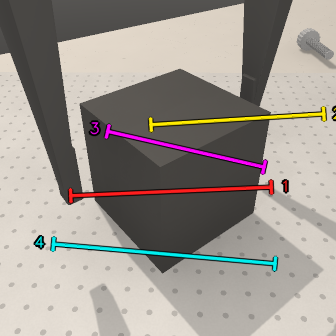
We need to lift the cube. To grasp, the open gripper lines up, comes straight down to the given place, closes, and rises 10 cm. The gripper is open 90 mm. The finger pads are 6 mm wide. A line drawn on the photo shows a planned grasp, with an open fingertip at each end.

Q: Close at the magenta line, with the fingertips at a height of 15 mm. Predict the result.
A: It slips out as the fingers close.
